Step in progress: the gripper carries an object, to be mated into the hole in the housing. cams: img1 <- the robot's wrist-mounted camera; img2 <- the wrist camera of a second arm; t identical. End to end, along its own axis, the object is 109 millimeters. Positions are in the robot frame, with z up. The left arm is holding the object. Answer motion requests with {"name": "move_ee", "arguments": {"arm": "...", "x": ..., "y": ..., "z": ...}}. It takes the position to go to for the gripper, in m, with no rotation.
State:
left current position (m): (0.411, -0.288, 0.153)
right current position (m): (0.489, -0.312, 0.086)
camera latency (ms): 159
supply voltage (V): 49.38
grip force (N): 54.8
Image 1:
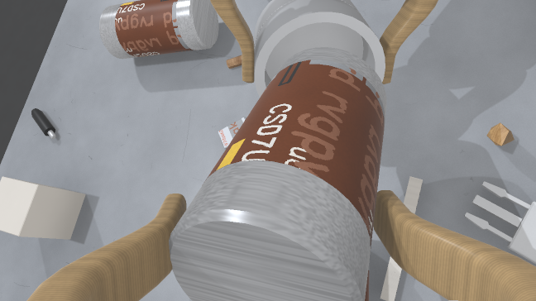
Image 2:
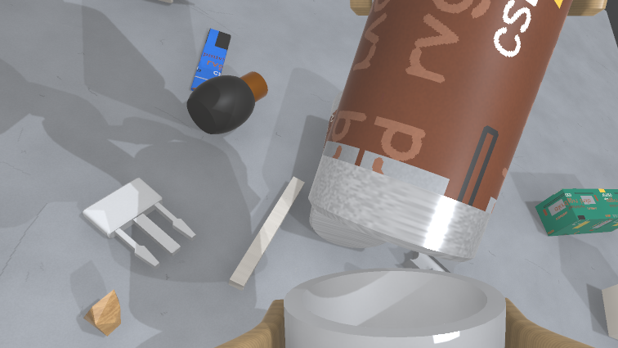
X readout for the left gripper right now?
0.411
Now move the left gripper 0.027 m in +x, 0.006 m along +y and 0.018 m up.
{"name": "move_ee", "arguments": {"arm": "left", "x": 0.438, "y": -0.282, "z": 0.171}}
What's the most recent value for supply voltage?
49.38 V
